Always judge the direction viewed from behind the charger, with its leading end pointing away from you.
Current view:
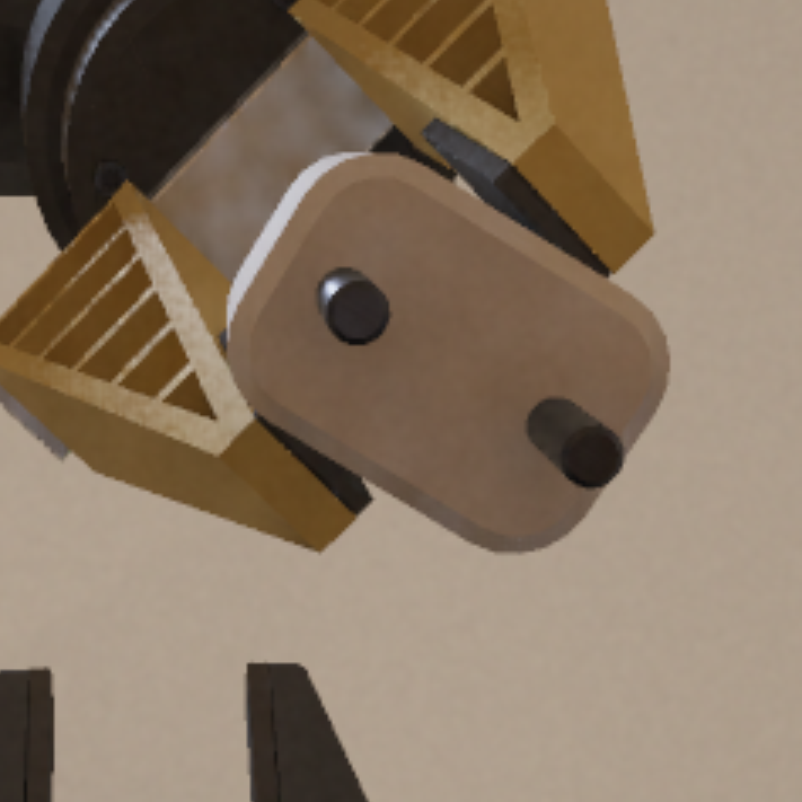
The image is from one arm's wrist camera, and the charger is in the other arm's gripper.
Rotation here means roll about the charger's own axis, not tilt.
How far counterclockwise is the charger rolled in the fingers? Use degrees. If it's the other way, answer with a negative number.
-14
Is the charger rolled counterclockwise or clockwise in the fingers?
clockwise
